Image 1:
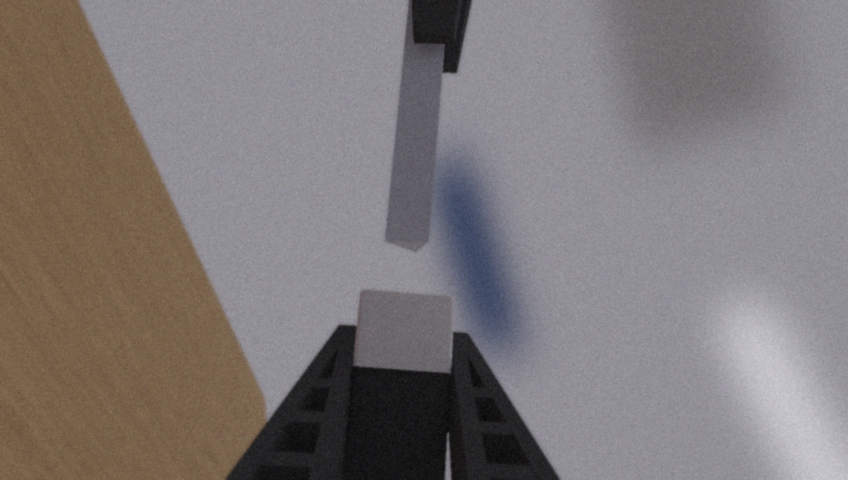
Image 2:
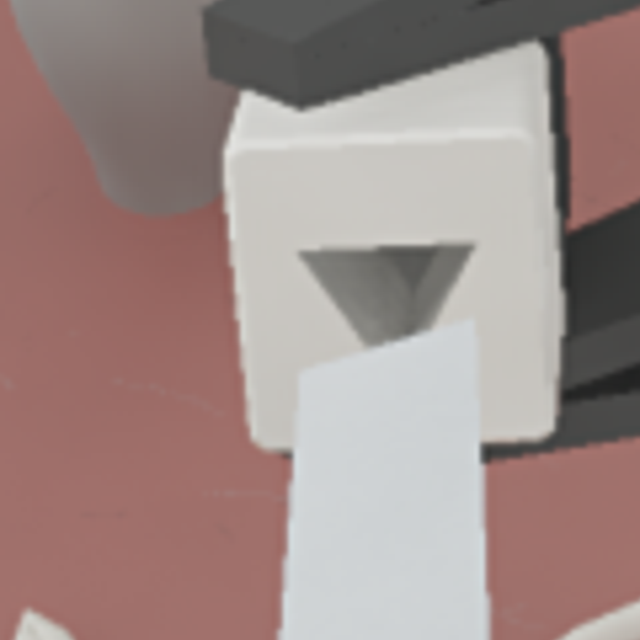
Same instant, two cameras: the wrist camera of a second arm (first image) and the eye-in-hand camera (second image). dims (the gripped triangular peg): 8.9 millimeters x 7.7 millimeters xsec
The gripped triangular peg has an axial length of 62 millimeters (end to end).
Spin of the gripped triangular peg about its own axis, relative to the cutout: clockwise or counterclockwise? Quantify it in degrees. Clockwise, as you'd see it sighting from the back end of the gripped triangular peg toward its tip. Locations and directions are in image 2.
14 deg counterclockwise
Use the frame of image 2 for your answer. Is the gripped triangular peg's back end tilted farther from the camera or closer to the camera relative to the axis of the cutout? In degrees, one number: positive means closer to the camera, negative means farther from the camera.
1
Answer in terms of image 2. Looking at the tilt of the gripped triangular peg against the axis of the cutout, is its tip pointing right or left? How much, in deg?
4 deg left
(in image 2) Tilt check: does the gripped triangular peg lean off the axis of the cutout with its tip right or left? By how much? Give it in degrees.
4 deg left
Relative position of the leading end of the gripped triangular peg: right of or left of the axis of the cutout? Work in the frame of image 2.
right
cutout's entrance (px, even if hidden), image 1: (406, 302)
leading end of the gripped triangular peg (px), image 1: (409, 245)
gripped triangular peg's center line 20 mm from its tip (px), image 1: (418, 151)
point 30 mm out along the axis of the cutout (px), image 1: (417, 162)
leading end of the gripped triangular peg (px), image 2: (404, 390)
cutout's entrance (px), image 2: (390, 295)
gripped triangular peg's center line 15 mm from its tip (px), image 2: (403, 527)
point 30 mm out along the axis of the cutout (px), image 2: (341, 566)
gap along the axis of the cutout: 11 mm
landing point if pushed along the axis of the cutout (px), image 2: (419, 299)
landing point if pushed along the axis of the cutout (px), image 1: (405, 300)
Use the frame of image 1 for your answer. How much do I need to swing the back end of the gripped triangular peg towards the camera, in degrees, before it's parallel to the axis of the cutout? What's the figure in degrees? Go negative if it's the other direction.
-4
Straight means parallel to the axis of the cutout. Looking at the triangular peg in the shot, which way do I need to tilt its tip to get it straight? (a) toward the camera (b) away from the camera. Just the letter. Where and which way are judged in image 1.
a
